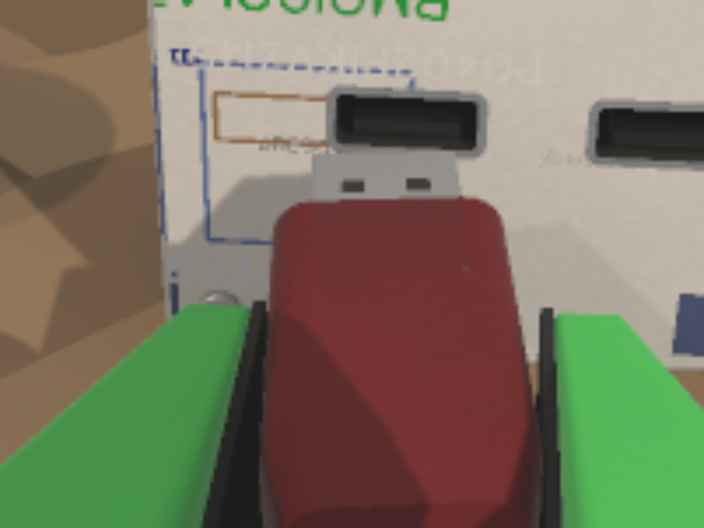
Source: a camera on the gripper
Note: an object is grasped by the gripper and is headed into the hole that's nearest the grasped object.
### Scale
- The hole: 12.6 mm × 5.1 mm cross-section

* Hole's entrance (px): [406, 122]
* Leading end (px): [383, 173]
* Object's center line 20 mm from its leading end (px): [392, 312]
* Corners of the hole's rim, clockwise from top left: [335, 94], [478, 101], [476, 151], [335, 144]
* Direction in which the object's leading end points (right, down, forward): [-0.08, -0.48, 0.87]
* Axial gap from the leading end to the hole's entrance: 8.6 mm
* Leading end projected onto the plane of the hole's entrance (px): [390, 123]
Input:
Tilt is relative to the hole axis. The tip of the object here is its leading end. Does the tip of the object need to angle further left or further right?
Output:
Further right
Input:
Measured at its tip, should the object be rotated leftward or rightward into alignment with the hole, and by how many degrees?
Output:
Rightward, 6°
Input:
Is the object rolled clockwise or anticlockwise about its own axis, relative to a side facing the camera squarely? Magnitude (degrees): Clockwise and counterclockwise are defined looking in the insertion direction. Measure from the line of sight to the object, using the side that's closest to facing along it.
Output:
2° clockwise
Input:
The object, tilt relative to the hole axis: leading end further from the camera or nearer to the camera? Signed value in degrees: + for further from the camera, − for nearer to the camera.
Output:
2
